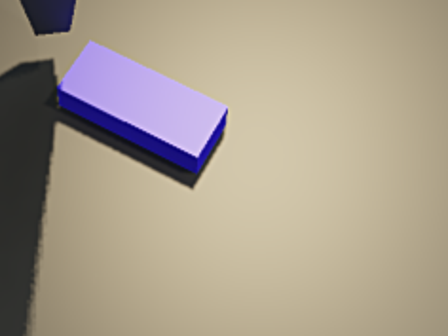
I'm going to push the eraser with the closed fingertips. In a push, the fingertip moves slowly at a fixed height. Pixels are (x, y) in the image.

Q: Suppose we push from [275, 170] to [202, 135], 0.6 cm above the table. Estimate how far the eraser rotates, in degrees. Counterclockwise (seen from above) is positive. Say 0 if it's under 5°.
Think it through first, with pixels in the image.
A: In the image, it goes mostly left.
The center of mass is at [142, 106].
The push's line passes through the center of mass.
Pushing left, through the center of mass, slides it with almost no turn.
Answer: 0
